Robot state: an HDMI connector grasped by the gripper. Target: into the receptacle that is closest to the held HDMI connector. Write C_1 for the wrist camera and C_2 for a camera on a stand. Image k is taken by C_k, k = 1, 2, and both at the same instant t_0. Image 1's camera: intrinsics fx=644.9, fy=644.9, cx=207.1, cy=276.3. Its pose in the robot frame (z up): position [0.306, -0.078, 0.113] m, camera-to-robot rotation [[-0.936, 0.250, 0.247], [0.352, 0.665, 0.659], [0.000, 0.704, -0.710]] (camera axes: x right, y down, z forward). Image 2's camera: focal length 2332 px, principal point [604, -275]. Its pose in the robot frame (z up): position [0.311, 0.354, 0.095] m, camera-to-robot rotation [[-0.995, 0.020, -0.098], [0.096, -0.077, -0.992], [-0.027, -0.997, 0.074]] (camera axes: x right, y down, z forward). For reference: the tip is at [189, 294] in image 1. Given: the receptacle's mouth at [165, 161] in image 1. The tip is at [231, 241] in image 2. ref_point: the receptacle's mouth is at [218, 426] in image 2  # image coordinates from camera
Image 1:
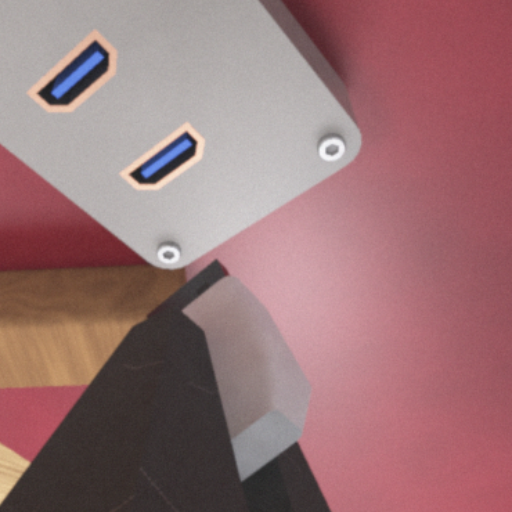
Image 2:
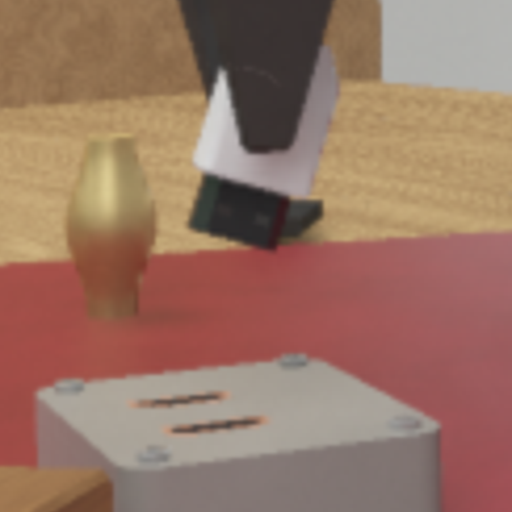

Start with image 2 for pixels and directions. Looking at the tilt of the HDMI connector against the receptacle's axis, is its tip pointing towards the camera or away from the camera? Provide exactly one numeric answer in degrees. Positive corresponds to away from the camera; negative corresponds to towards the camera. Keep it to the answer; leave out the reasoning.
-5.9
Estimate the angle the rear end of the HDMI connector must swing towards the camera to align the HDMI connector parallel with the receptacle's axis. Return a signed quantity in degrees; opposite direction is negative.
+5.9
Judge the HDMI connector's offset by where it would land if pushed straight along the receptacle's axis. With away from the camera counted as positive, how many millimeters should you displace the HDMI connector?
6.0 mm
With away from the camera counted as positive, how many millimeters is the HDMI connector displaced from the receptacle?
-6.0 mm
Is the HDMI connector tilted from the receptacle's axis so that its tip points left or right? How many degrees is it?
18.0° left
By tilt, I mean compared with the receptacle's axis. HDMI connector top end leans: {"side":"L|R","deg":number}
{"side":"R","deg":18.0}
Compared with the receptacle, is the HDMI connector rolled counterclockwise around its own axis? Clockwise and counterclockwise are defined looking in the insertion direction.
No
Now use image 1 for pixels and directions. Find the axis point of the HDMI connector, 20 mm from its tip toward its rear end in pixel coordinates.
[223, 378]
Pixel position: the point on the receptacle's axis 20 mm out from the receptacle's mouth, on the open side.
[160, 234]
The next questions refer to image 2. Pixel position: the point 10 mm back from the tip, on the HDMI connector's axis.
[251, 177]
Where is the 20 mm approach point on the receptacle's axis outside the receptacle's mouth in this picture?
[216, 295]
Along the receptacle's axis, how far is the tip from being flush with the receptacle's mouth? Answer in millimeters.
29.1 mm
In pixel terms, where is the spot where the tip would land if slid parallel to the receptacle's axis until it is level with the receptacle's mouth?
[234, 433]
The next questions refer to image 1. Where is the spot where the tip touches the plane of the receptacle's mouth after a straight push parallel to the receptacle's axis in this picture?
[192, 181]
